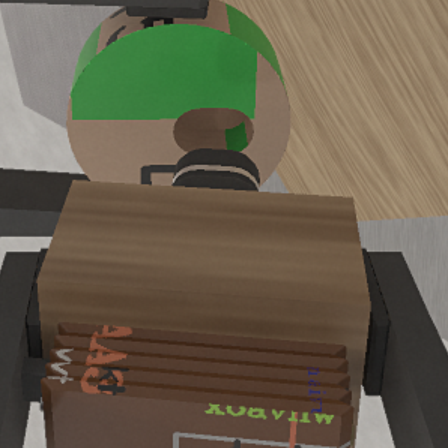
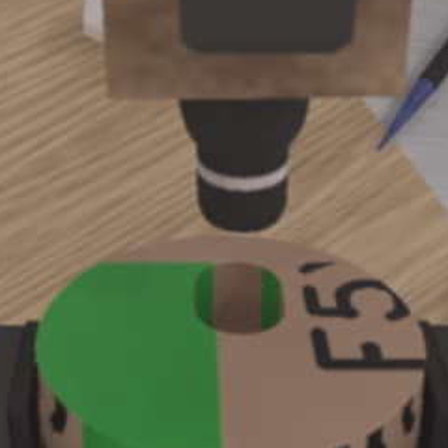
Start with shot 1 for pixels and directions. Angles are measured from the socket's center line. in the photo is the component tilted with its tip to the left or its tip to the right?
right

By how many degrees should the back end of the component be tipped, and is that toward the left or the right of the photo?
6°, toward the right.

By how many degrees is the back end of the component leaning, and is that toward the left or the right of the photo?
6°, toward the left.
